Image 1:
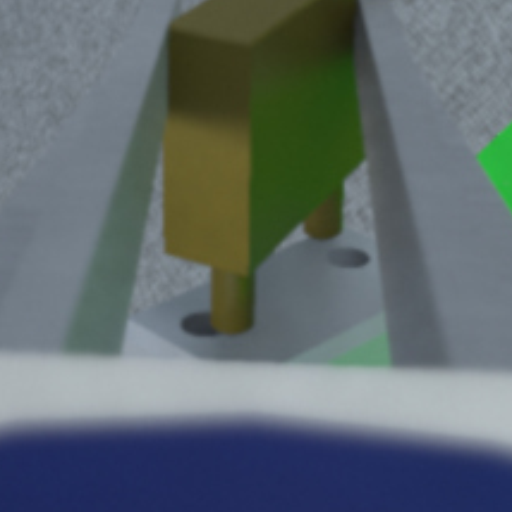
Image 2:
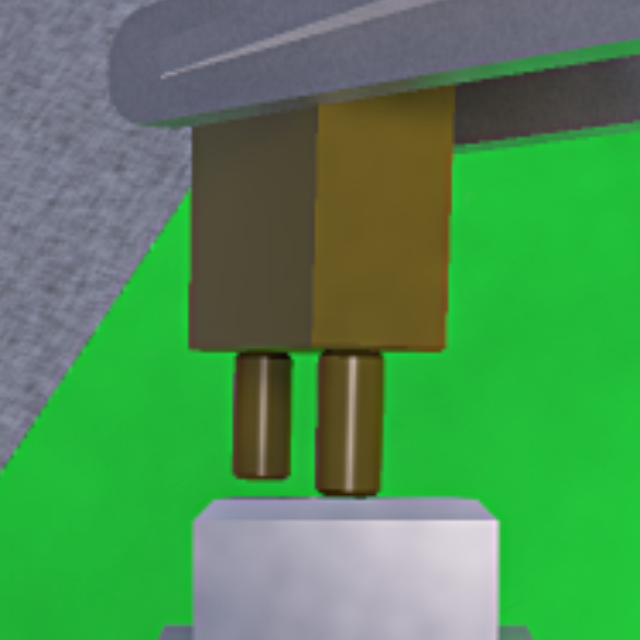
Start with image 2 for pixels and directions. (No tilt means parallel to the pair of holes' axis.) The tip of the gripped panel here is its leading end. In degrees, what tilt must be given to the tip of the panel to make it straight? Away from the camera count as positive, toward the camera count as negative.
-2°

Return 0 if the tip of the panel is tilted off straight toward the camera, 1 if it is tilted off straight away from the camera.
1

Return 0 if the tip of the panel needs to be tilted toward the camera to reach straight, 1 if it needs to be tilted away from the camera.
0

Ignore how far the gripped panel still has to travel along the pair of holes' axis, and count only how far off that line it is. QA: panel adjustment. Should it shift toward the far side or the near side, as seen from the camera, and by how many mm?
Near side, 1.6 mm

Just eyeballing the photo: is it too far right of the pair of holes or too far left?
It's too far left.

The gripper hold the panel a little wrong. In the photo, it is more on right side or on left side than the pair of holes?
Left side

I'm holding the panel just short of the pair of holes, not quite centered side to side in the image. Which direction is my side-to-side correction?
Rightward.

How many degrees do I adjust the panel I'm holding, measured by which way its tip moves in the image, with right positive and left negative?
2°

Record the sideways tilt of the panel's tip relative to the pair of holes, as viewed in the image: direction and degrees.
Left, 2°

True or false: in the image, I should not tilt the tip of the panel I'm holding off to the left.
True
